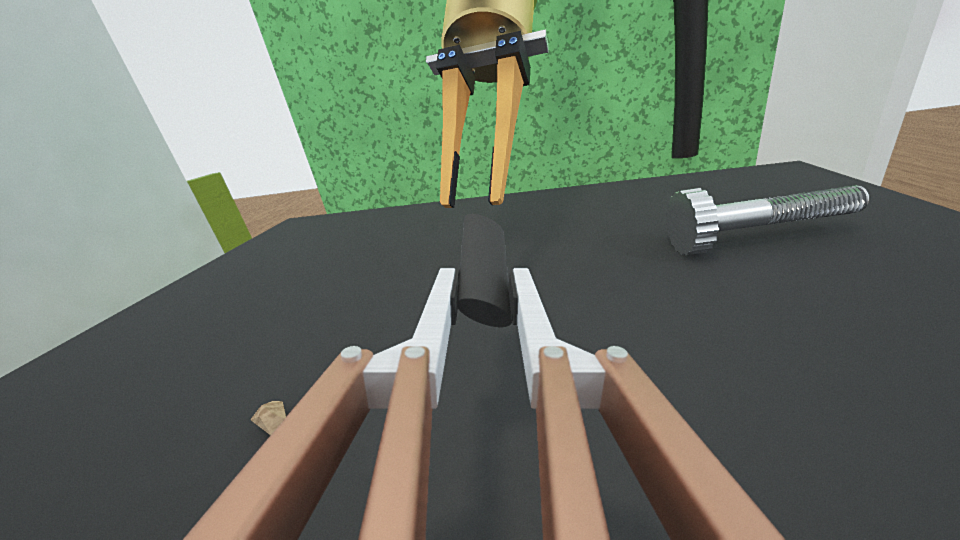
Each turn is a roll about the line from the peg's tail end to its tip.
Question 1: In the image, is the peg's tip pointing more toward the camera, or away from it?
Away
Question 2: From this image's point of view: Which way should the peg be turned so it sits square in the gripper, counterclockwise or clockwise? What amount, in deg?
30° counterclockwise
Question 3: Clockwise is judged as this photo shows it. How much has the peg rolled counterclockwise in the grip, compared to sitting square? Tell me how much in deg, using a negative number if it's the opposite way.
-30
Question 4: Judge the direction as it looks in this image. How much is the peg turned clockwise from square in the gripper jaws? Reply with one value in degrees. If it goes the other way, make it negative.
30
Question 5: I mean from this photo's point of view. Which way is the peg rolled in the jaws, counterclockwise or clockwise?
Clockwise
